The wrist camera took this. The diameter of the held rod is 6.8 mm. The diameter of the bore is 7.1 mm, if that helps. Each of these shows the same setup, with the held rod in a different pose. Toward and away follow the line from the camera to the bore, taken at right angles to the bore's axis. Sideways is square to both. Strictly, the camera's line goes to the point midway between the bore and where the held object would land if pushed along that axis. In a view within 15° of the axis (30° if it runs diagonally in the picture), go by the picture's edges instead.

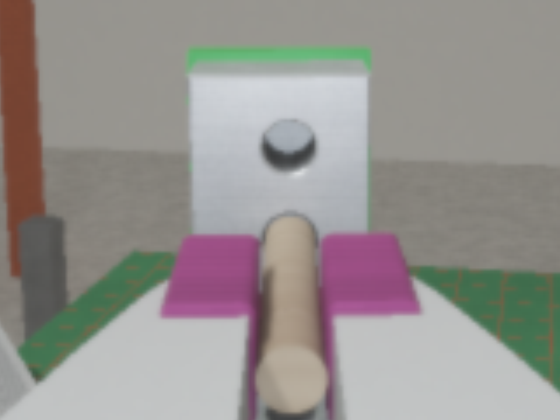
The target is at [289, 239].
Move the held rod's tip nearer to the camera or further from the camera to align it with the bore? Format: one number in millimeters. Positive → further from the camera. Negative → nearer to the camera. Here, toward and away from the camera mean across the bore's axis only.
0.0
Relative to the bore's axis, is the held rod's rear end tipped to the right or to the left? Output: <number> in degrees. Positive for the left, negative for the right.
0.3
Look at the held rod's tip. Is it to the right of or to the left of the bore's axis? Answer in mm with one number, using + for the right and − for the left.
0.0

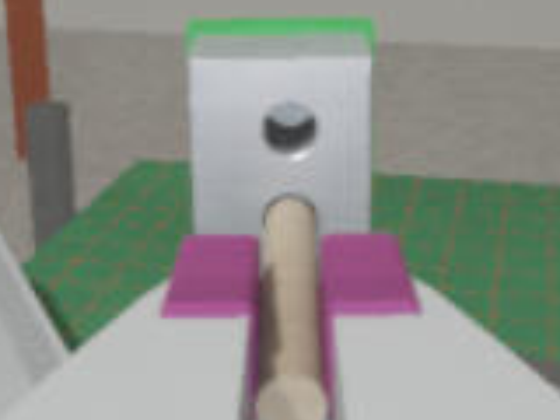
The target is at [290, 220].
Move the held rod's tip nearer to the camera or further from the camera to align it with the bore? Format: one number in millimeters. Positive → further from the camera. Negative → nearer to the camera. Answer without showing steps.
0.1
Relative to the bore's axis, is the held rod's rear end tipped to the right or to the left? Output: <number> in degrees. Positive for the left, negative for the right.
0.1
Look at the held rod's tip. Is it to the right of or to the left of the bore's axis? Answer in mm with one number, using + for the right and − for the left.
-0.1

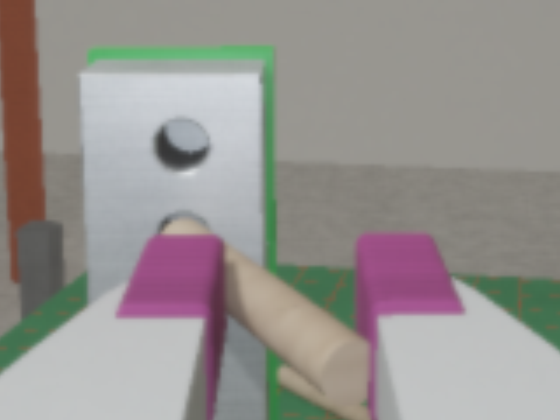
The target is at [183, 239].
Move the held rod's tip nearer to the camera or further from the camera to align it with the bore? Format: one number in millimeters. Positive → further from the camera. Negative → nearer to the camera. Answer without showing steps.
0.0
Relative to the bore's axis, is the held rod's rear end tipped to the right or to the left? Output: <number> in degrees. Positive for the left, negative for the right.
-23.8
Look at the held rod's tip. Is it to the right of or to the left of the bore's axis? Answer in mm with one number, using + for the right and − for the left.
0.0

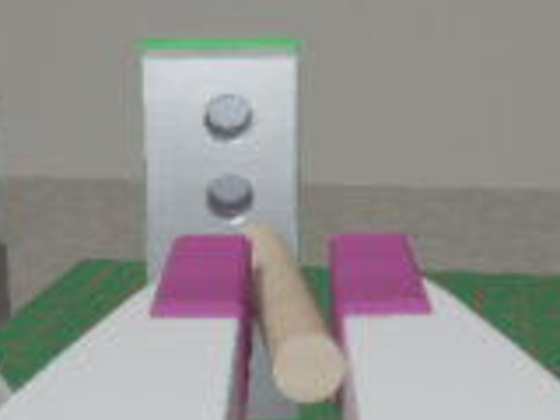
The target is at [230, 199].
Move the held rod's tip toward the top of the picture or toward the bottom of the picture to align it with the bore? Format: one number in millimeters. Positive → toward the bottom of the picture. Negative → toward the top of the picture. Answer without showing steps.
-0.6
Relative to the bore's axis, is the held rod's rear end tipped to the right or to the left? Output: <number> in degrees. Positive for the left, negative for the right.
-3.9
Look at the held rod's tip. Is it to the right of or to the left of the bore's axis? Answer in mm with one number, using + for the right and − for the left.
3.7

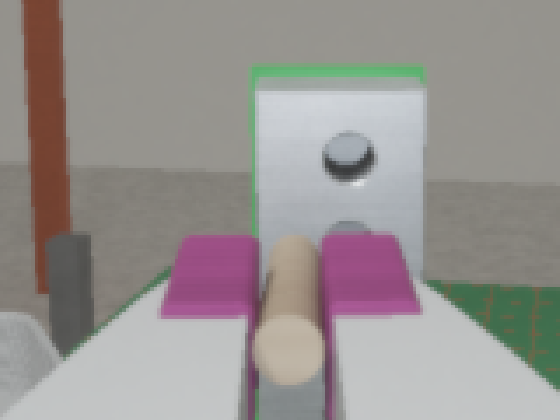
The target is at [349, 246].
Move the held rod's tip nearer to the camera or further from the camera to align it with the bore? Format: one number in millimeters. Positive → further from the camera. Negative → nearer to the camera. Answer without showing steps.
1.1
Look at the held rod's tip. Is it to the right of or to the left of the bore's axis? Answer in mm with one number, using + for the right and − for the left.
-7.7

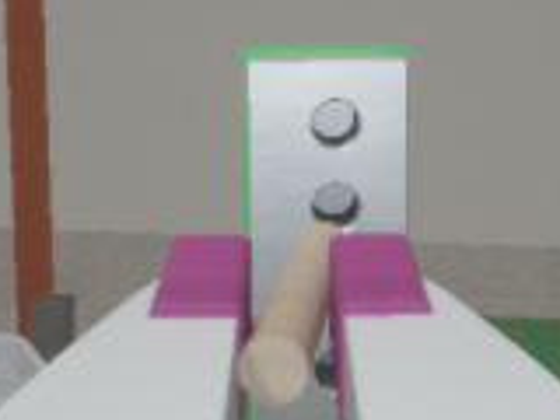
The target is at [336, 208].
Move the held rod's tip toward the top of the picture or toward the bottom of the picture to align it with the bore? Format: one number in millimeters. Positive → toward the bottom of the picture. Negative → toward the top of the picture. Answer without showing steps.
-1.8
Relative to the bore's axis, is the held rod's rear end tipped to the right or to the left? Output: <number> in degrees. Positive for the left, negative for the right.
7.4
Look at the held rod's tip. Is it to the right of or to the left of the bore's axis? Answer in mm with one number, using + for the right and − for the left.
-2.6

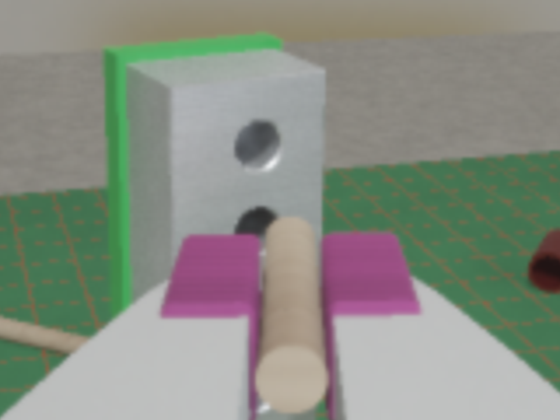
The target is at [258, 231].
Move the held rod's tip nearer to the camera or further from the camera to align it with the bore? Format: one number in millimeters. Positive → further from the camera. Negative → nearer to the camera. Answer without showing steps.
1.3
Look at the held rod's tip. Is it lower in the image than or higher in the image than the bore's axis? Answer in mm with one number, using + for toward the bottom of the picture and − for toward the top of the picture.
-1.5

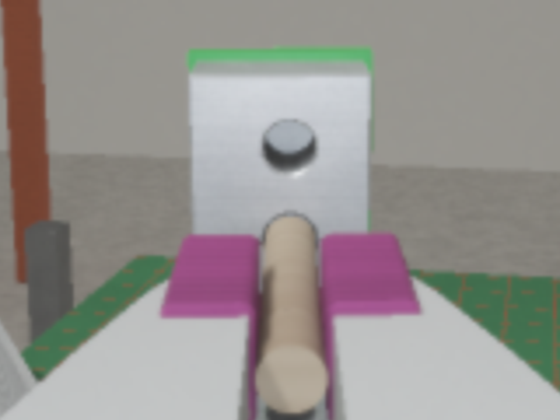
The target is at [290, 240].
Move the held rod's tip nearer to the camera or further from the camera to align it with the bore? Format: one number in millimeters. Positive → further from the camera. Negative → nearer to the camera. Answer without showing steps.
0.0
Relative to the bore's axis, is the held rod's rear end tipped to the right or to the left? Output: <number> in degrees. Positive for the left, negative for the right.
0.0
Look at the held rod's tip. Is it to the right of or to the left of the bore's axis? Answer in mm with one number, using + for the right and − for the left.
0.0
